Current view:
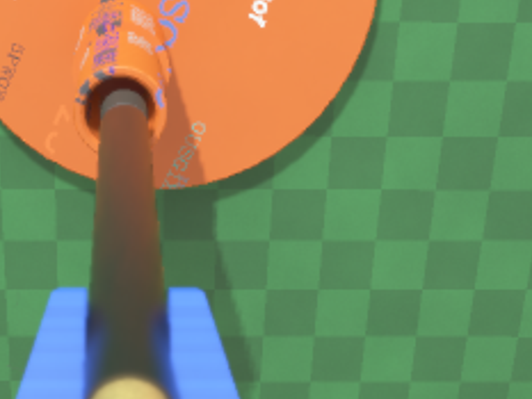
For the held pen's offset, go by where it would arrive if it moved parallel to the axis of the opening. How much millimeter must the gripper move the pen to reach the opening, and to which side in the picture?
0.8 mm to the left
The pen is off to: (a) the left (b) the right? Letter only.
b
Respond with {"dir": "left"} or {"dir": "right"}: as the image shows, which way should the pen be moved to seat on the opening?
{"dir": "left"}
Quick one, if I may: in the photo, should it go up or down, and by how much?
Down, 1.2 mm
